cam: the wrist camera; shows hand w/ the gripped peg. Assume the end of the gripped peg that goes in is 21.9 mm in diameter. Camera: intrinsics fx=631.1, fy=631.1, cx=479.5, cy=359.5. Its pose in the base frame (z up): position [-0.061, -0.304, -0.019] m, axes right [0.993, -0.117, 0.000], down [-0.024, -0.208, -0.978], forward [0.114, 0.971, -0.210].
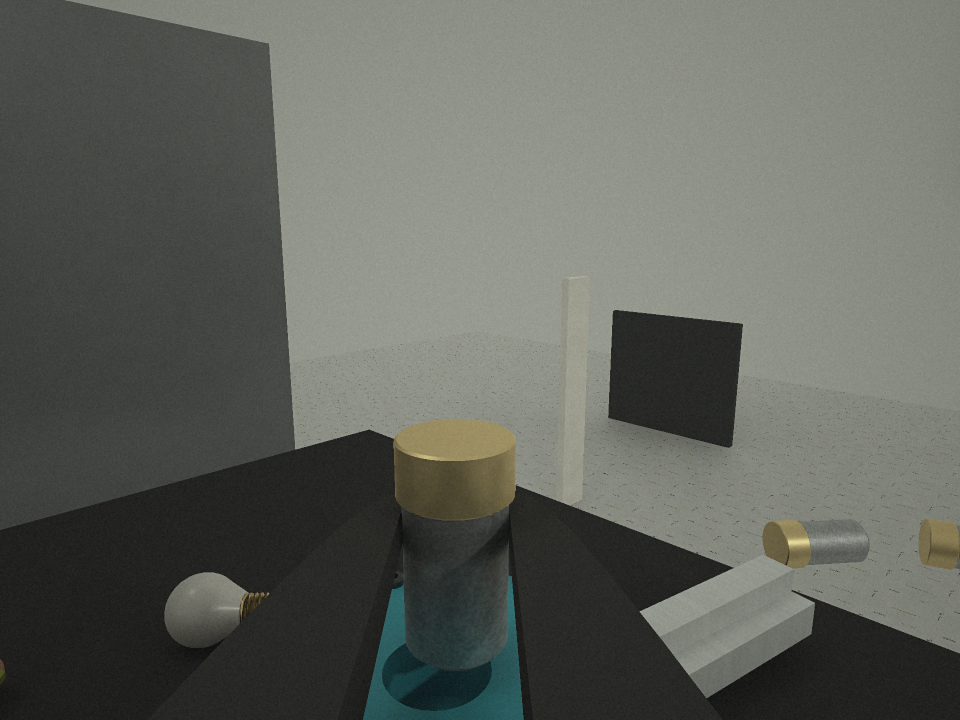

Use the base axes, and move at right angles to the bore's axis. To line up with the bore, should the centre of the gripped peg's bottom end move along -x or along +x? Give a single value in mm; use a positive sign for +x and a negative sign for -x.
-4.4
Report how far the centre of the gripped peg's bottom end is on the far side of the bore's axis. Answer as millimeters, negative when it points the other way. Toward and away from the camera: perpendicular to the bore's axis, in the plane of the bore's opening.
4.0
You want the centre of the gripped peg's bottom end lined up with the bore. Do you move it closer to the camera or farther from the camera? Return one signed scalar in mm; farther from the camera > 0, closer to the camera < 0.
-4.0
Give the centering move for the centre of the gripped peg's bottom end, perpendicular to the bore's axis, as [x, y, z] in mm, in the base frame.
[-4.4, -3.8, 0.0]
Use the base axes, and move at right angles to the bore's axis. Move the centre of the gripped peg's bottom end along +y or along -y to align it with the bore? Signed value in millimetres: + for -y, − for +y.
3.8
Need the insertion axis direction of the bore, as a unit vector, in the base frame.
[0.00, 0.00, -1.00]
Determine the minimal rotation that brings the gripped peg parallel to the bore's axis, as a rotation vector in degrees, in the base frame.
[0, 0, 0]
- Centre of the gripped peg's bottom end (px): [456, 642]
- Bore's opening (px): [437, 669]
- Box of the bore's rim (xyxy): [381, 635, 491, 710]
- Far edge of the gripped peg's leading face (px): [455, 617]
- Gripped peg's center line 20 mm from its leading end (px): [456, 557]
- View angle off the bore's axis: 52 degrees
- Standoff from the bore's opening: 3.3 mm
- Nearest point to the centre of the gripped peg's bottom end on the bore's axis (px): [436, 655]
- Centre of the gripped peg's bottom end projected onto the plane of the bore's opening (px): [456, 656]
